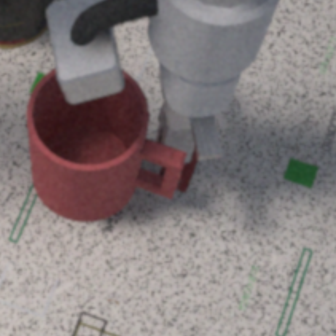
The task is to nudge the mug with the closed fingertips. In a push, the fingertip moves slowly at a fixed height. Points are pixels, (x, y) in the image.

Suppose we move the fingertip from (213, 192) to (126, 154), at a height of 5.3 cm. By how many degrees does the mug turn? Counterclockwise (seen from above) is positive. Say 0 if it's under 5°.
0
